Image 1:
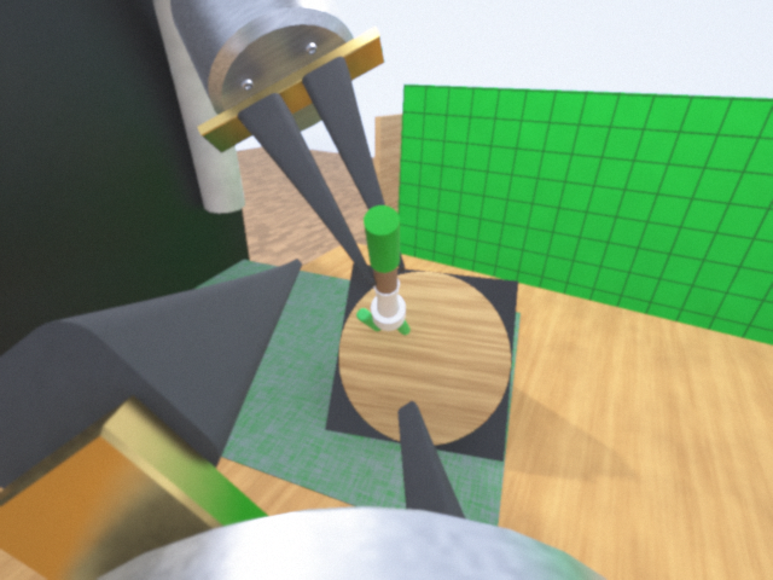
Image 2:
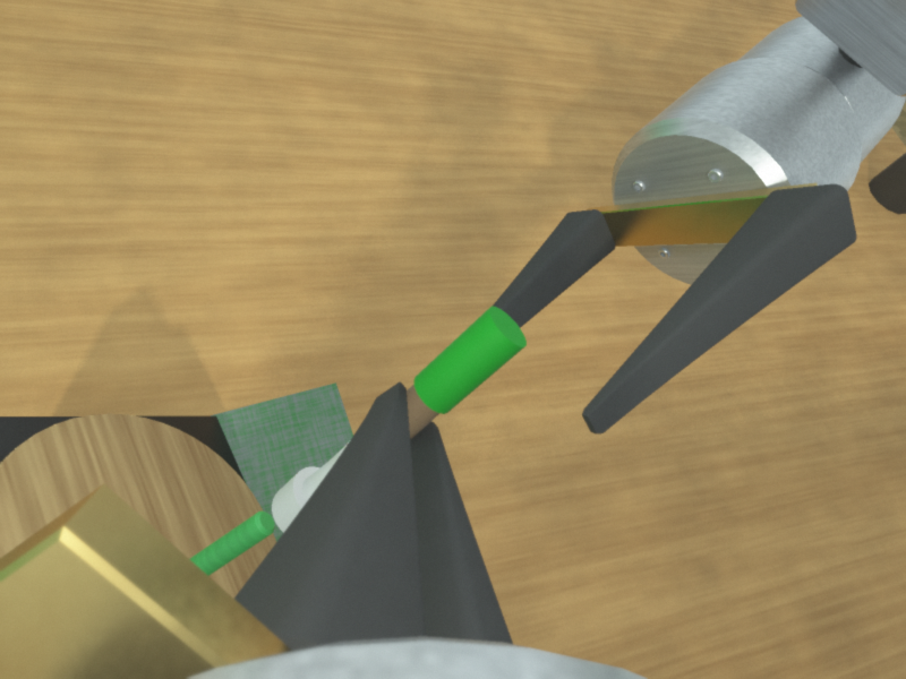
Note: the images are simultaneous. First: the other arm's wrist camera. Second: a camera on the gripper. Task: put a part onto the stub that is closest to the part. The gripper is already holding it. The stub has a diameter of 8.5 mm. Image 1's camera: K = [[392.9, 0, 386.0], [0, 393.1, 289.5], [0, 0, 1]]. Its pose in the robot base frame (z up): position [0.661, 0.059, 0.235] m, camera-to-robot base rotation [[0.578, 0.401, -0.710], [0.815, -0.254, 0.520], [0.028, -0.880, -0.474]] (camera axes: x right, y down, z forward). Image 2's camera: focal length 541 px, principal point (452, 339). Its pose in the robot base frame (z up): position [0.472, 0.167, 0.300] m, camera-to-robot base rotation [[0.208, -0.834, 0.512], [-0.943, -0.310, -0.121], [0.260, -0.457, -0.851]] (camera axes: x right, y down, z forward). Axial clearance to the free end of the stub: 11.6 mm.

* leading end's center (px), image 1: (388, 315)
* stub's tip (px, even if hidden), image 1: (396, 318)
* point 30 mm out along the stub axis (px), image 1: (390, 311)
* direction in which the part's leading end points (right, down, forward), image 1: [0.03, 0.43, 0.90]
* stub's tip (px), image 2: (267, 521)
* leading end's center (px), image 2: (298, 513)
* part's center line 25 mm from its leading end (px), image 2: (343, 472)
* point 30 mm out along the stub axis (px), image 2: (336, 474)
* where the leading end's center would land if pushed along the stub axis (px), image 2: (271, 530)
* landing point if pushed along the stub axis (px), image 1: (391, 318)
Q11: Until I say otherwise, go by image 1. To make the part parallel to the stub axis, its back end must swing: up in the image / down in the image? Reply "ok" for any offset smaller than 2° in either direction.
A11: down
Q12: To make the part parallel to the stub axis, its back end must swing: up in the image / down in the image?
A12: down
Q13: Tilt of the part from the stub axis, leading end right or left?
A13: left
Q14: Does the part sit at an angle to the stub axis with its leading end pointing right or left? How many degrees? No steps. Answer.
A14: 5° left
